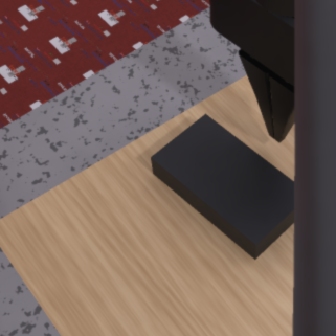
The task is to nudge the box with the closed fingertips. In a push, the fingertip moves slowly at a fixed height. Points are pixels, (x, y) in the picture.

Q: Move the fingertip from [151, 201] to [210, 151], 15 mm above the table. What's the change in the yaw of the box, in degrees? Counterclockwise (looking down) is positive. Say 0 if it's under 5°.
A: -33
